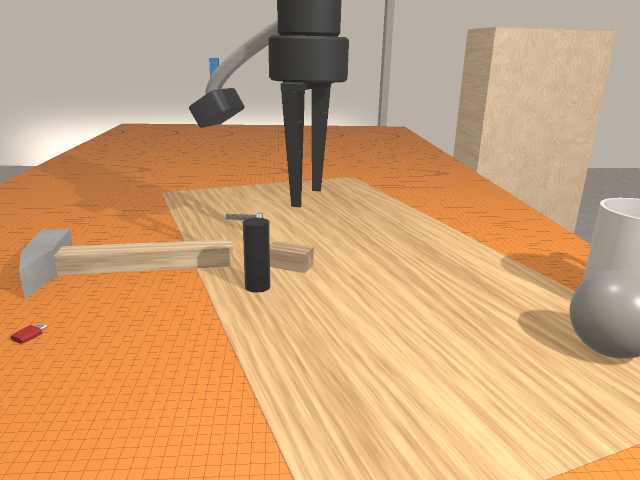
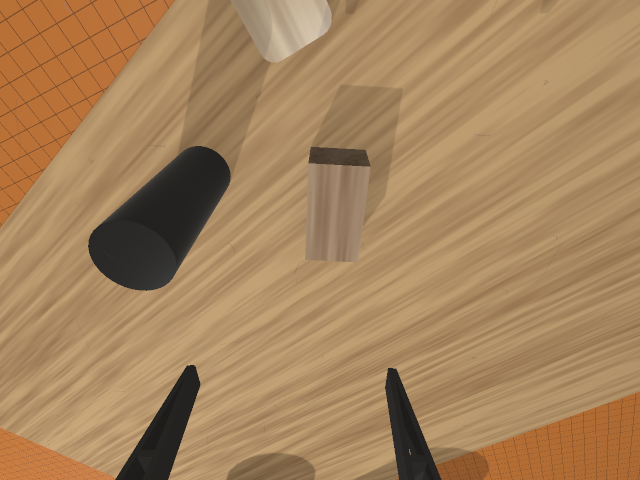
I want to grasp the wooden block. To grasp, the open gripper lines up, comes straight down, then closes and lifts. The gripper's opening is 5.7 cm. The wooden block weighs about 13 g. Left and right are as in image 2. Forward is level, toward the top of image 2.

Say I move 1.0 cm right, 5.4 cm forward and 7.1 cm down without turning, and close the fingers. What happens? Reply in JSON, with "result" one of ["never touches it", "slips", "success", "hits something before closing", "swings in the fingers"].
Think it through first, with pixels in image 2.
Open fingertips: (253, 132) and (399, 132)
Their height above the table: 1.0 cm
Way in: clear.
Between the pads: nothing. They close 0.4 cm to the side of it.
Answer: {"result": "never touches it"}

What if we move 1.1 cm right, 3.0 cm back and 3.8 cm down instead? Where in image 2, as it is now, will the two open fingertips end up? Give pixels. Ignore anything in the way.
(262, 344) and (392, 346)

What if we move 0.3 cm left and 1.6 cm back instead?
(198, 405) and (373, 408)

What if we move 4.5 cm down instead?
(232, 281) and (370, 283)
